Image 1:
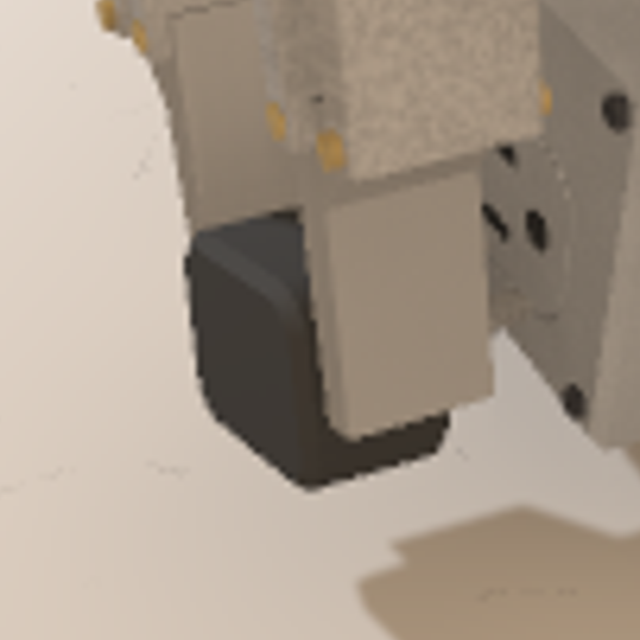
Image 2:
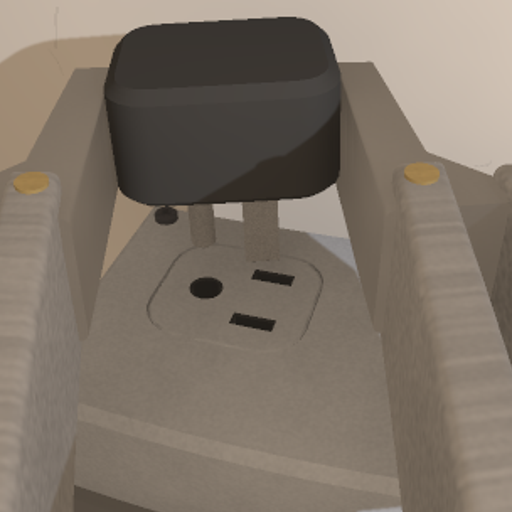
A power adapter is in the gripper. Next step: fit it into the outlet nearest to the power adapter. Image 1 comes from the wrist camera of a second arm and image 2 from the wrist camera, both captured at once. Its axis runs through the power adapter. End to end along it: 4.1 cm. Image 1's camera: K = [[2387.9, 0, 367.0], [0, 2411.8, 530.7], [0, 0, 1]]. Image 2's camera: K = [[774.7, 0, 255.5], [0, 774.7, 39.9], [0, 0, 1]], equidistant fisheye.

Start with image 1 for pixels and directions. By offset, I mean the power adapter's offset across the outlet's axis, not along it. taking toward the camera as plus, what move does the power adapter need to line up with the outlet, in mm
+5 mm
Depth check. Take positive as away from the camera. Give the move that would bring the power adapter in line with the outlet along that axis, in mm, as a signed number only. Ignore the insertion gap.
-5
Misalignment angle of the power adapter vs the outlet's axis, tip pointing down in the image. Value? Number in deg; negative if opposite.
0.6
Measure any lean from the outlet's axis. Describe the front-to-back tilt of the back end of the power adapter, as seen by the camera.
Leaning toward the camera
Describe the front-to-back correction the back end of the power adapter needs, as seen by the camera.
Leaning away from the camera
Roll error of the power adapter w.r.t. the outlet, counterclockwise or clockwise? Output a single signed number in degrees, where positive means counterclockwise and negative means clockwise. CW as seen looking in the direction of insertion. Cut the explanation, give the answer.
20.0
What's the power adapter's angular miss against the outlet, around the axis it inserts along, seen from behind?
20.0 degrees counterclockwise
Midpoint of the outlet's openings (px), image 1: [516, 205]
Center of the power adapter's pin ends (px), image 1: [502, 292]
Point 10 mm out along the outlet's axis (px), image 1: [453, 222]
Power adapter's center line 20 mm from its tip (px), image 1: [376, 326]
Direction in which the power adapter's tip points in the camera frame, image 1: [0.89, -0.27, 0.37]
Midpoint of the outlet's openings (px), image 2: [236, 293]
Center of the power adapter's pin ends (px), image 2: [234, 240]
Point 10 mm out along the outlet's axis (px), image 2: [234, 251]
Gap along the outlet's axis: 3 mm
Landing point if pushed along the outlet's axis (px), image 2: [234, 253]
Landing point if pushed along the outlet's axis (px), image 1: [523, 286]
